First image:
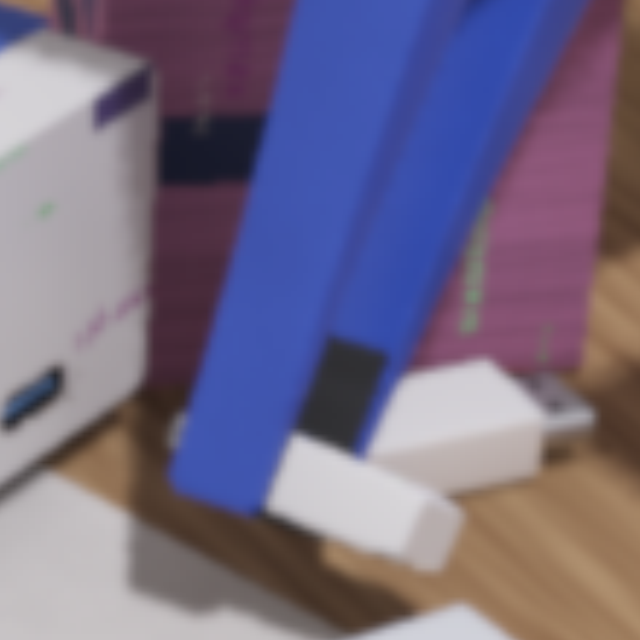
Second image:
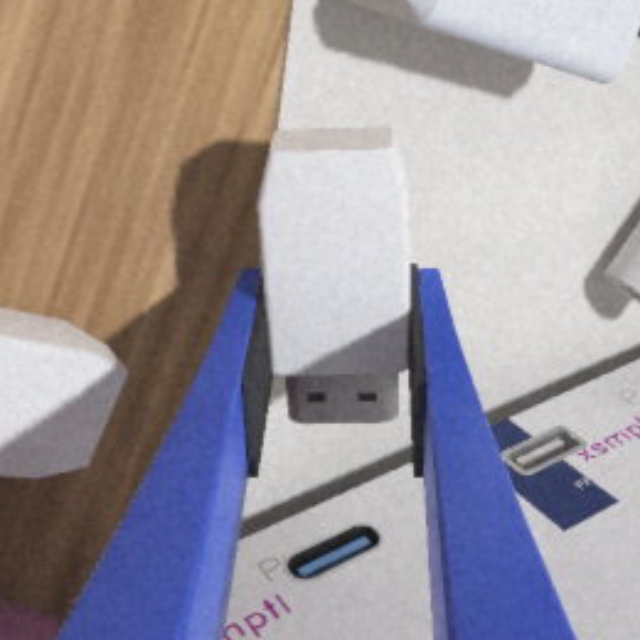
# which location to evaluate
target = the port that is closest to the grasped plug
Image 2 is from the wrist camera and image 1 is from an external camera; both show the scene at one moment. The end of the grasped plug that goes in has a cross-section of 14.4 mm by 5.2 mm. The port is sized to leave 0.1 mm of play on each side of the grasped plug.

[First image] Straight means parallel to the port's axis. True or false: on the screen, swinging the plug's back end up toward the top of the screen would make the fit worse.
False
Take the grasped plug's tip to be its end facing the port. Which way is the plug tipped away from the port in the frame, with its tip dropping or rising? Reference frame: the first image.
rising
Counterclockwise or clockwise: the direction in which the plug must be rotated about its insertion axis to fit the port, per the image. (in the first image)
counterclockwise
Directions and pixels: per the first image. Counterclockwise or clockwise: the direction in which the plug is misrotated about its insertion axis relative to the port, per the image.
clockwise
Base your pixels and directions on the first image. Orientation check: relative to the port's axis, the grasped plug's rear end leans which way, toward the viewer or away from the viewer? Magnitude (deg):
0.9° away
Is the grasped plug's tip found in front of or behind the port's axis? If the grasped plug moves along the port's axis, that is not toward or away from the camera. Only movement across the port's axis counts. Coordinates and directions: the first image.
in front
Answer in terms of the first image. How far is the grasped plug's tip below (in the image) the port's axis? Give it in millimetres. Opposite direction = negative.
-3
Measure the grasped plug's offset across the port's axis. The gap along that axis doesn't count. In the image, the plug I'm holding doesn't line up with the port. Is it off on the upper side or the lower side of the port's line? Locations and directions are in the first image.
upper
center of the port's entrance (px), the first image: (32, 399)
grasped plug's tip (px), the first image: (194, 435)
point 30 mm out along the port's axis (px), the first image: (216, 465)
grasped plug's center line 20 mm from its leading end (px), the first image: (320, 488)
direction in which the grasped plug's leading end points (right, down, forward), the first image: [-0.74, -0.42, 0.53]
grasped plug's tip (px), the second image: (343, 413)
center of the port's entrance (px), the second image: (334, 551)
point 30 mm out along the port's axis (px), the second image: (328, 378)
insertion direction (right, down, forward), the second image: [0.01, 0.88, 0.47]
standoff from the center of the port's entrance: 26 mm
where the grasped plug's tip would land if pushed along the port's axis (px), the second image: (347, 565)
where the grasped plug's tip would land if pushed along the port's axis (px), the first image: (32, 377)
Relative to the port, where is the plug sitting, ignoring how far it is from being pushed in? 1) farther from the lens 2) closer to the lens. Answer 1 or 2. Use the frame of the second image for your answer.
2
